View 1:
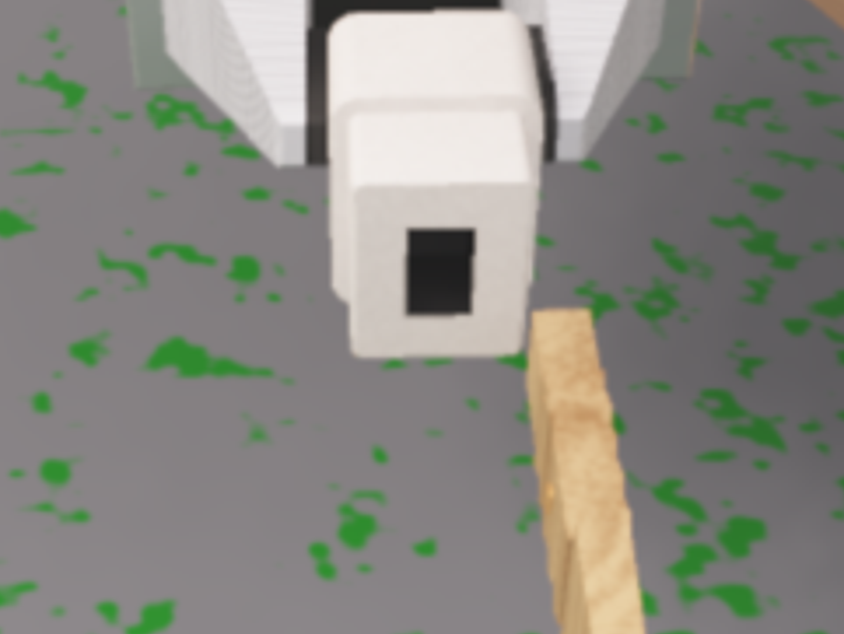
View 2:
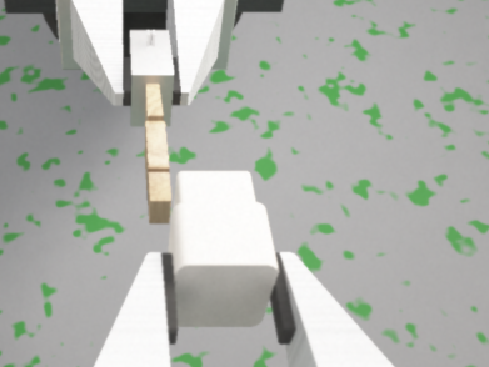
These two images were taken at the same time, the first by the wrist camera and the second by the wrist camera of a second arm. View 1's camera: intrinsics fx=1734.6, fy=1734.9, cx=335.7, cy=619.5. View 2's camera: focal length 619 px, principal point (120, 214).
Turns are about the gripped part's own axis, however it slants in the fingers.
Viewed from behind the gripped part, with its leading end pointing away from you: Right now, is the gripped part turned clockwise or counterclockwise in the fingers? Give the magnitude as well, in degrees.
0°
